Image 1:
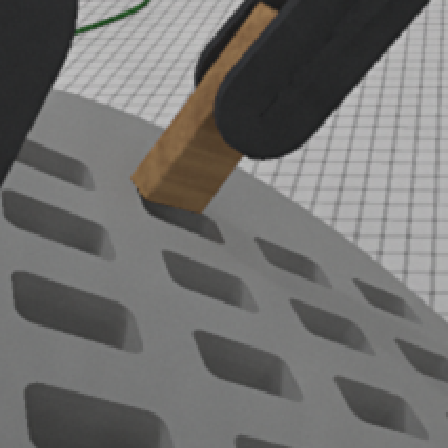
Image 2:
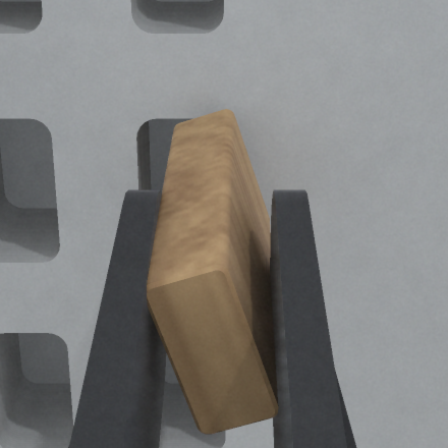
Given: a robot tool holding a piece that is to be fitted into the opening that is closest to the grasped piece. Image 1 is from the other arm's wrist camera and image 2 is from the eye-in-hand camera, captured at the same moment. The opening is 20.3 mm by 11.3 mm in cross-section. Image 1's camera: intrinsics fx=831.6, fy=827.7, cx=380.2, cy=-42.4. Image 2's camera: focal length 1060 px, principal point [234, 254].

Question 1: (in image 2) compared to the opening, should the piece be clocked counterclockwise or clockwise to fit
clockwise

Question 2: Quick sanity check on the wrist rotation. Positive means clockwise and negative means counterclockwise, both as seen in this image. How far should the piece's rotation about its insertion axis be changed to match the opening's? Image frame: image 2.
18°

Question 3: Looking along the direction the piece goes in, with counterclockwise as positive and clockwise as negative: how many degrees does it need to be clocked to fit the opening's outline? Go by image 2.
-18°

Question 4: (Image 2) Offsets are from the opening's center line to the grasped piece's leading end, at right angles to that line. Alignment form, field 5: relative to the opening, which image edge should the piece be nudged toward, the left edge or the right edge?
Left edge

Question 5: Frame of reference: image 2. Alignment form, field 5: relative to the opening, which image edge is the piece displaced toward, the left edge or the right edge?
Right edge

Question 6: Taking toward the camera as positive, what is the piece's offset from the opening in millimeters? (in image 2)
3.0 mm

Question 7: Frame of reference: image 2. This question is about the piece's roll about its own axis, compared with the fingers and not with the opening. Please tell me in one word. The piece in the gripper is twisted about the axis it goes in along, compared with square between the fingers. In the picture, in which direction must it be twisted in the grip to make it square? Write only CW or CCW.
CW

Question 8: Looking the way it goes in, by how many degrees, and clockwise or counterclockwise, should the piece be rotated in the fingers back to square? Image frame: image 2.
It should be rotated 18° clockwise back to square.

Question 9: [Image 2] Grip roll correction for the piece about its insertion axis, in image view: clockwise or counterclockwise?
clockwise
